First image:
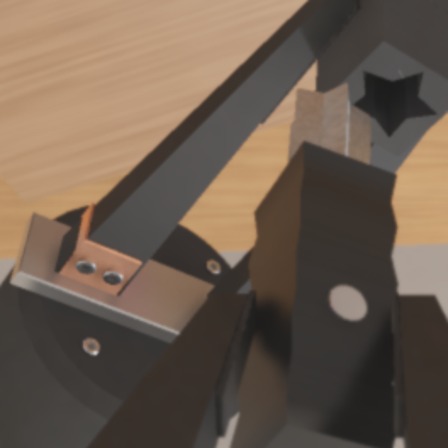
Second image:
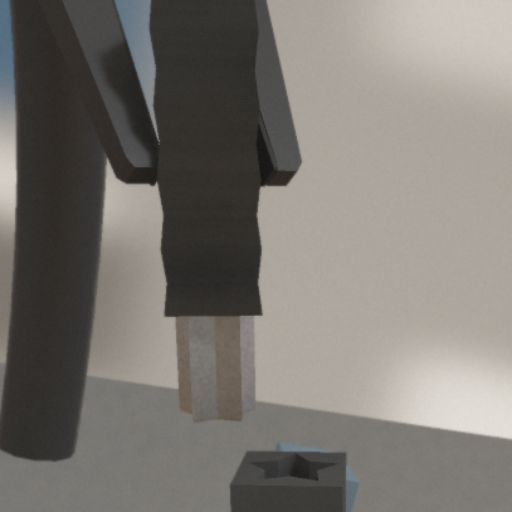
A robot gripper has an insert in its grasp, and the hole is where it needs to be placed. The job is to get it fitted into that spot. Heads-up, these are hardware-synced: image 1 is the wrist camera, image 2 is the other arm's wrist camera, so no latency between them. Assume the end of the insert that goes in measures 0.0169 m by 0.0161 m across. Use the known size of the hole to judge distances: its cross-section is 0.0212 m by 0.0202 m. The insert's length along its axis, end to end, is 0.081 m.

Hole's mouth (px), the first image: (391, 101)
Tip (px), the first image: (328, 109)
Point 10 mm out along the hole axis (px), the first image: (391, 133)
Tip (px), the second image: (217, 413)
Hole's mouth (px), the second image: (291, 467)
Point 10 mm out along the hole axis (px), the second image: (291, 424)
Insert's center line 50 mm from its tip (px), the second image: (209, 174)
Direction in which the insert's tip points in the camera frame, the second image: [-0.01, 0.95, 0.31]
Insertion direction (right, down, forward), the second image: [0.00, 0.96, 0.29]
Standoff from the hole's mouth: 12 mm
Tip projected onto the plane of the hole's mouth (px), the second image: (220, 467)
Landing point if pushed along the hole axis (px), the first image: (330, 69)
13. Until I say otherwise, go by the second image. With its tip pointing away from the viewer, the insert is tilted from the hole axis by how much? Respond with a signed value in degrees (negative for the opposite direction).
1
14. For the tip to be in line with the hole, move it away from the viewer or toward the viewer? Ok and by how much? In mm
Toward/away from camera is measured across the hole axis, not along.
Toward, 2 mm
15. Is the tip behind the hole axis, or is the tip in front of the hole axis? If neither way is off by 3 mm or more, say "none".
none
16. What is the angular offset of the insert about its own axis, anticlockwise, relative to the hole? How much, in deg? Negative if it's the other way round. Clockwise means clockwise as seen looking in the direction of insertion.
10
